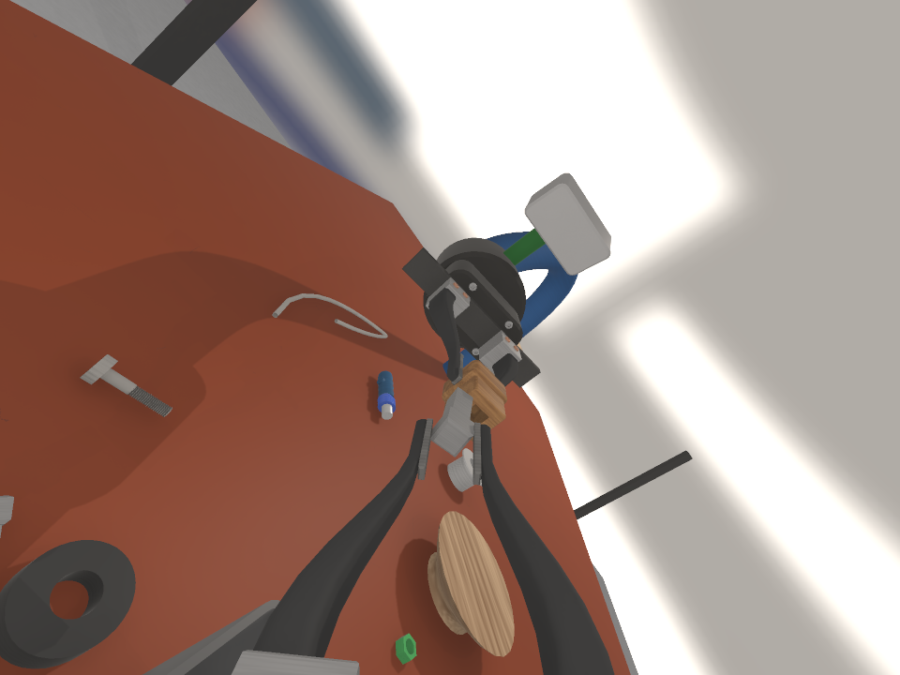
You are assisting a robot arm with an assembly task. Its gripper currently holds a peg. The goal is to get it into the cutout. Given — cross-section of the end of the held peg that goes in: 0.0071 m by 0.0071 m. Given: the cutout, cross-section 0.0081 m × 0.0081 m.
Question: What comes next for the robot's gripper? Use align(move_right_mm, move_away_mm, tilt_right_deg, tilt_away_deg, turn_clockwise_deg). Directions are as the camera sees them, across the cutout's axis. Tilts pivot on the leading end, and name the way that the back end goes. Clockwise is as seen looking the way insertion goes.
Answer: align(5.7, 8.3, 4, 8, 11)

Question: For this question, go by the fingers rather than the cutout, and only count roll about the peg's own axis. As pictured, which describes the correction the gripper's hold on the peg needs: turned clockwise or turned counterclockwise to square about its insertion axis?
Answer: It needs to be turned counterclockwise.

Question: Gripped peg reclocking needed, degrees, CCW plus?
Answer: +32°

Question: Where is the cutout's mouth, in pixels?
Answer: (474, 416)

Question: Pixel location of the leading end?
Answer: (460, 398)

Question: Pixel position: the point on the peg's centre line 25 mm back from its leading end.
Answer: (452, 431)

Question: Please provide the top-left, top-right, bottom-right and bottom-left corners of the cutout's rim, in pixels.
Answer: (459, 415), (475, 404), (489, 417), (473, 428)

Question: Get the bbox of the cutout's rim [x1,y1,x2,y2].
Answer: [459, 404, 489, 428]

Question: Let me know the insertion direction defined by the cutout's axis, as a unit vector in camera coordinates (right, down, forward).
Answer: [0.05, -0.39, 0.92]

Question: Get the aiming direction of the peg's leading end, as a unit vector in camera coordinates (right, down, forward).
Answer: [0.12, -0.26, 0.96]

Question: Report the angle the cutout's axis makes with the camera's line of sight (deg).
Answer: 34°

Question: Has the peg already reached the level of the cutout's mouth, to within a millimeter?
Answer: Yes

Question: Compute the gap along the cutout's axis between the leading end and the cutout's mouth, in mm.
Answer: 1 mm

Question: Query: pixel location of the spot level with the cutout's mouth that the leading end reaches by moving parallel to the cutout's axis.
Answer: (460, 397)

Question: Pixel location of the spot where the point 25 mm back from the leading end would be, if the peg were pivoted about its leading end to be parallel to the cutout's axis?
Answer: (457, 440)
